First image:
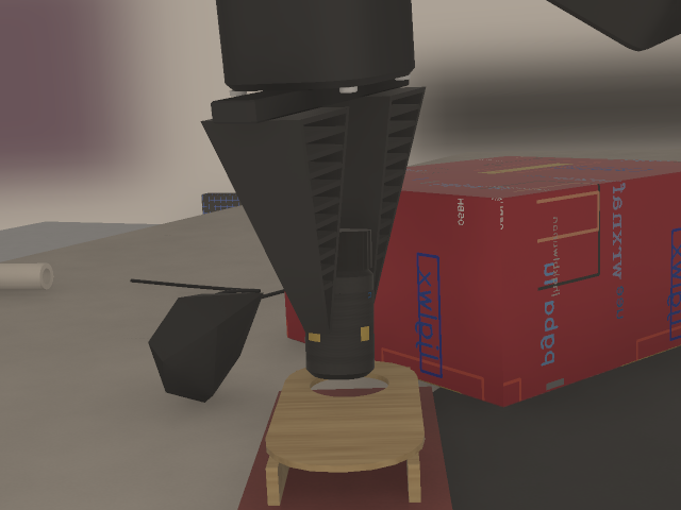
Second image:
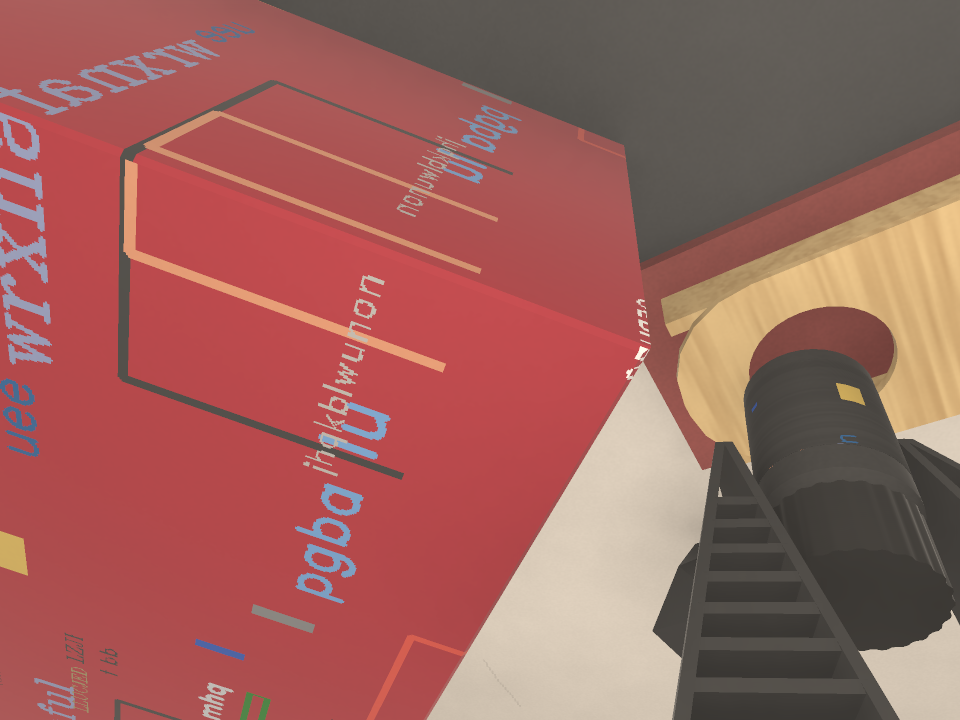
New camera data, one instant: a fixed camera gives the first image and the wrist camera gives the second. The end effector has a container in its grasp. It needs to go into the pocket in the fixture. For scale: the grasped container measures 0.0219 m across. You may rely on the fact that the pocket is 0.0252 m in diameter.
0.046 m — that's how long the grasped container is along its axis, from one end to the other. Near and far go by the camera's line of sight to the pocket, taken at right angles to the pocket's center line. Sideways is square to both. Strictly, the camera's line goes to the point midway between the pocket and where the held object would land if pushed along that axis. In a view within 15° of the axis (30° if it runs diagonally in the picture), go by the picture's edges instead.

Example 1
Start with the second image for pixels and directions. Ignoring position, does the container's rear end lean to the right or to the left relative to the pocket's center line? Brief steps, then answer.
Leading end at (805, 392)
30 mm back along its center line: (836, 511)
If it were straight, that would be at (859, 510)
The difference has a component of 20.5 px to the left
At about 7.32 px/mm, that's 20.5 / 7.32 = 2.8 mm
Its rear end leans asin(2.8 / 30) = 5° that way, so its leading end points to the right
Answer: left
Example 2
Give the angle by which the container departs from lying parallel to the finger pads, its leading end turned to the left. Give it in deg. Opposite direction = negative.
-11
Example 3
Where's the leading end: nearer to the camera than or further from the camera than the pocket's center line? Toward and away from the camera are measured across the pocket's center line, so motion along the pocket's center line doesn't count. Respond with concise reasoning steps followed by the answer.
The second image: leading end at (805, 392), pocket at (821, 366)
The first image: leading end at (340, 373), pocket at (349, 384)
Let g be the gap along the axis, d the offset away from the second image's camera, and s the offset to the right in the second image
s ≈ -4.3 mm
In the second image it looks 3.4 mm out along the axis: 0.61 g + 0.79 d + 0.02 s = 3.4
In the first image it looks 3.3 mm out along the axis: 0.95 g - 0.31 s = 3.3
Solving: g = 2.1 mm, d = 2.8 mm
Answer: further
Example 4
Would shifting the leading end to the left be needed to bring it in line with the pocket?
no
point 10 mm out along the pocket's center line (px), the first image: (348, 353)
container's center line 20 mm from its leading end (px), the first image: (339, 312)
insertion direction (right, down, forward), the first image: [0.05, 0.98, 0.17]
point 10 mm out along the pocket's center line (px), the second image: (837, 398)
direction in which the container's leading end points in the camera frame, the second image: [0.24, -0.56, 0.80]
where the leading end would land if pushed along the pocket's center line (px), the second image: (802, 385)
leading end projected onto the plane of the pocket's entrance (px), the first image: (340, 380)
